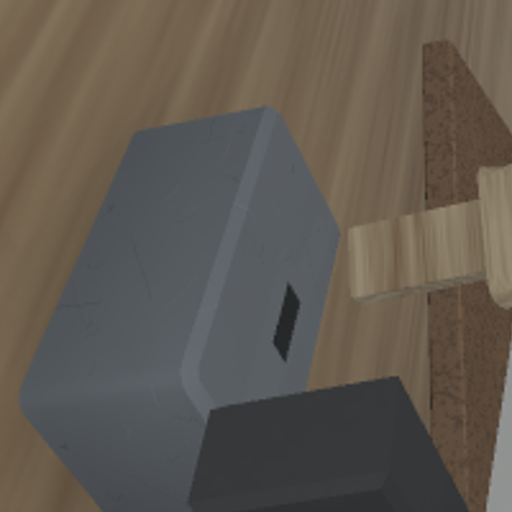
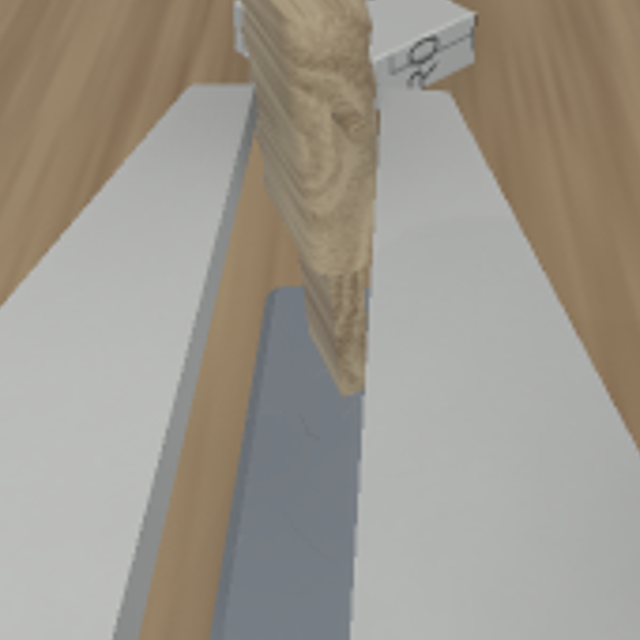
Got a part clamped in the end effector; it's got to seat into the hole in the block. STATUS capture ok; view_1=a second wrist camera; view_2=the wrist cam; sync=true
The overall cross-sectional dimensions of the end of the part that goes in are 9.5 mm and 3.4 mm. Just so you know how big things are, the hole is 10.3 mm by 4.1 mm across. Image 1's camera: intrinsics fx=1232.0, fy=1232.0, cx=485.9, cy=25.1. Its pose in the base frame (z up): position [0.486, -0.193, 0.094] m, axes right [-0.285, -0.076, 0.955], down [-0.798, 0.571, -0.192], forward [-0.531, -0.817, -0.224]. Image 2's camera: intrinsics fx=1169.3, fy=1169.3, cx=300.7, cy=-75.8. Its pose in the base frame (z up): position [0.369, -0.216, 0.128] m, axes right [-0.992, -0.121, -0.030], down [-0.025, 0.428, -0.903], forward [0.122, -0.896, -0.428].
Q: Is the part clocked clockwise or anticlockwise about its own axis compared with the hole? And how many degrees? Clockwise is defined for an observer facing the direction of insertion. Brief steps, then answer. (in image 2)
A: Across its tip, its midline runs from (326, 366) to (354, 356)
Matched to the hole, that would run from (325, 361) to (356, 361)
So it's rolled about 25° anticlockwise
Final answer: 25° anticlockwise

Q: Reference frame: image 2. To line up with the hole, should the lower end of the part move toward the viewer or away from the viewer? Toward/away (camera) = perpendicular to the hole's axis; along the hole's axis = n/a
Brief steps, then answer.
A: Image 2: tip at (340, 361), hole at (404, 459)
Image 1: tip at (354, 266), hole at (287, 321)
Let g be the gap along the axis, d the offset away from image 2's camera, and s the offset to the right in image 2
s ≈ -6.7 mm
In image 2 it looks 9.0 mm out along the axis: 0.64 g + 0.76 d + 0.03 s = 9.0
In image 1 it looks 9.5 mm out along the axis: 0.91 g + 0.27 d + 0.31 s = 9.5
Solving: g = 12.2 mm, d = 1.9 mm
Final answer: toward

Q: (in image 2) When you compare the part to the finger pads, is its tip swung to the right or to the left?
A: right

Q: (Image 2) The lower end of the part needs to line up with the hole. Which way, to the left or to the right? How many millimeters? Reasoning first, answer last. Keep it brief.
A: Tip at (340, 361), hole at (404, 459)
Gap along the axis ≈ 12.1 mm
Pushed straight in, it lands at (342, 444)
Its miss has a component of 62.4 px to the left
Scale that way ≈ 9.3 px/mm
Offset = 62.4 / 9.3 = 6.7 mm
Final answer: 6.7 mm right

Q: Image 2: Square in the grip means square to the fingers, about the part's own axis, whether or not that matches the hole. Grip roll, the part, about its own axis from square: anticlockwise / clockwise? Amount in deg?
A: 25° anticlockwise

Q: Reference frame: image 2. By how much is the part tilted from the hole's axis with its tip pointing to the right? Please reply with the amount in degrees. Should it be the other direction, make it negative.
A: +4

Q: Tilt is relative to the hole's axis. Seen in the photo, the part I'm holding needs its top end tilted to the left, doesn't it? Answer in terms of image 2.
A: No
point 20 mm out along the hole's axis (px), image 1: (426, 300)
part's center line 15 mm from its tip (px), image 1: (460, 244)
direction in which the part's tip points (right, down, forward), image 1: [-0.93, 0.24, 0.26]
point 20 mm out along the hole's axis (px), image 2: (406, 317)
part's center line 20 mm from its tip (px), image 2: (323, 207)
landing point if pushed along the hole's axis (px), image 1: (270, 280)

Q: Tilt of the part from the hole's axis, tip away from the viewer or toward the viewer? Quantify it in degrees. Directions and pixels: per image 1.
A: 3° away

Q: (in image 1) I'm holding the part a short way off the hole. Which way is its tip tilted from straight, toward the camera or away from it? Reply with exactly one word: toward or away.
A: away
